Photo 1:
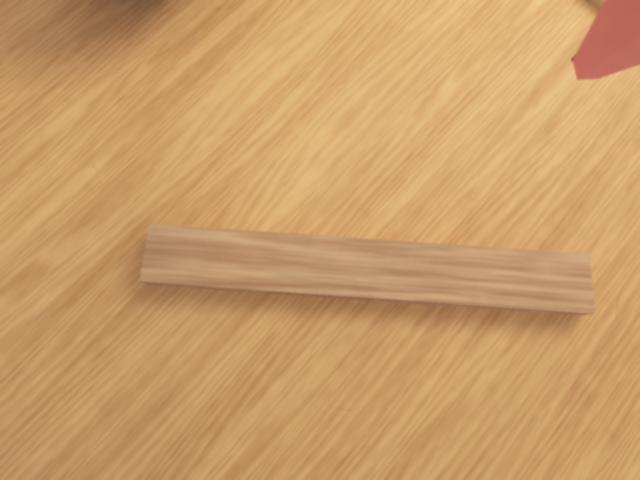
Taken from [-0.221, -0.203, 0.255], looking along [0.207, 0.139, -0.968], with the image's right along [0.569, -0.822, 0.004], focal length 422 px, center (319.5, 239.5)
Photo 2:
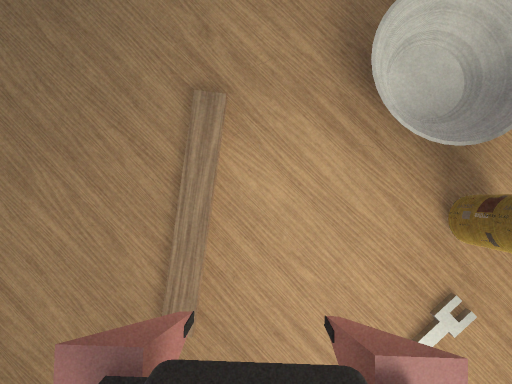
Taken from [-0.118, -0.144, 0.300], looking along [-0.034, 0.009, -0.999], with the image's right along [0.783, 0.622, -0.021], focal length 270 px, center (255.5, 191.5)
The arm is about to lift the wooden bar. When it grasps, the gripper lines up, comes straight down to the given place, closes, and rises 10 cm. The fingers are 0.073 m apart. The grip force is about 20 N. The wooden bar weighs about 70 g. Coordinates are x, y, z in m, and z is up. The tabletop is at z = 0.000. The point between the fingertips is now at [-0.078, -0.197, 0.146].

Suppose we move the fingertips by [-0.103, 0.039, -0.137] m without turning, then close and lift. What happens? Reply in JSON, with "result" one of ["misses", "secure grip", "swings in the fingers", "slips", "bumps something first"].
{"result": "secure grip"}

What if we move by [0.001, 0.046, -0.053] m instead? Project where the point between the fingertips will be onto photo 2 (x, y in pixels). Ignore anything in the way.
[297, 241]

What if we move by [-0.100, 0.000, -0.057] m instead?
[160, 205]
